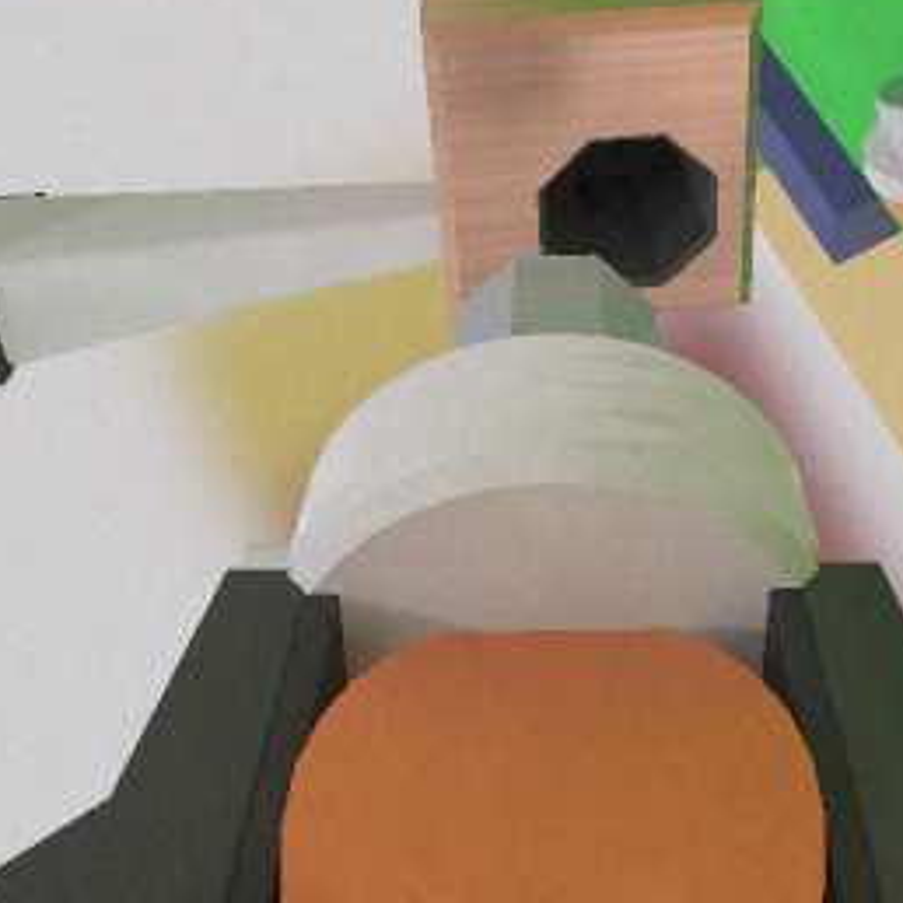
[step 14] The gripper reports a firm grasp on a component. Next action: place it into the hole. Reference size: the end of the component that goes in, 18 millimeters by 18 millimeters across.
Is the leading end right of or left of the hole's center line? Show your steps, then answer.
Leading end at [556, 333], hole at [628, 215]
Gap along the axis ≈ 28.2 mm
Pushed straight in, it lands at [534, 179]
Its miss has a component of 85.2 px left
Scale that way ≈ 8.48 px/mm
Offset = 85.2 / 8.48 = 10.0 mm
Answer: Left
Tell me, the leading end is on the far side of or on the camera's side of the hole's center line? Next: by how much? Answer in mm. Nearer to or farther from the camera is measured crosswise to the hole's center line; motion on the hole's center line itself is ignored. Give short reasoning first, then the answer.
Leading end at [556, 333], hole at [628, 215]
Gap along the axis ≈ 28.2 mm
Pushed straight in, it lands at [534, 179]
Its miss has a component of 54.5 px towards the camera
Scale that way ≈ 7.19 px/mm
Offset = 54.5 / 7.19 = 7.6 mm
Answer: Camera's side, 7.6 mm
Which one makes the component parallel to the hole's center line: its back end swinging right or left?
Right
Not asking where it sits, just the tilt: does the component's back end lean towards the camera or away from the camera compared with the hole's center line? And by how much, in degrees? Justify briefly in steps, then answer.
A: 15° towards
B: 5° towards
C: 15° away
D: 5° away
If it were straight, the component would be seen about 39° from end-on
It's seen about 34° from end-on
Its back end leans 39 - 34 = 5° towards the camera, so its leading end points away from the camera
Answer: B
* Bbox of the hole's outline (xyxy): [545, 141, 709, 284]
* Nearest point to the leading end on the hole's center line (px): [671, 371]
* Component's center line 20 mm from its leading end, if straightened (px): [579, 494]
